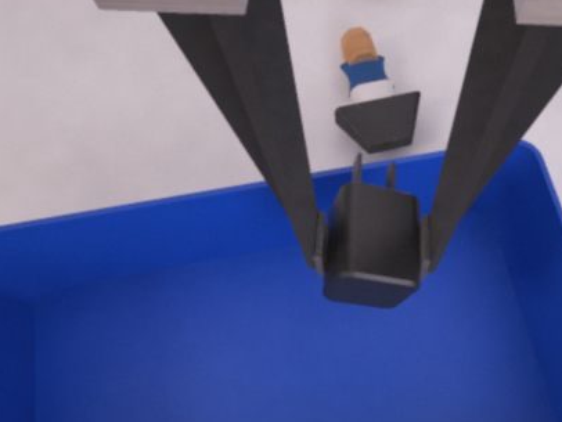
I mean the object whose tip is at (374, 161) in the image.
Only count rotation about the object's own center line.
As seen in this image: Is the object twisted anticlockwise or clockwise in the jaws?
Clockwise
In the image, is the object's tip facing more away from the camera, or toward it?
Away
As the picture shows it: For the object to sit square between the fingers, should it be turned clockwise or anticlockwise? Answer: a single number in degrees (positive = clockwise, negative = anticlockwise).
-18
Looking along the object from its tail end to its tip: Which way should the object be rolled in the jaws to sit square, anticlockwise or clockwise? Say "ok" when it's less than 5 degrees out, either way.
Anticlockwise
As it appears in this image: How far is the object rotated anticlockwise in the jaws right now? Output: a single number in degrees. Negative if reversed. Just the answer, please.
-18
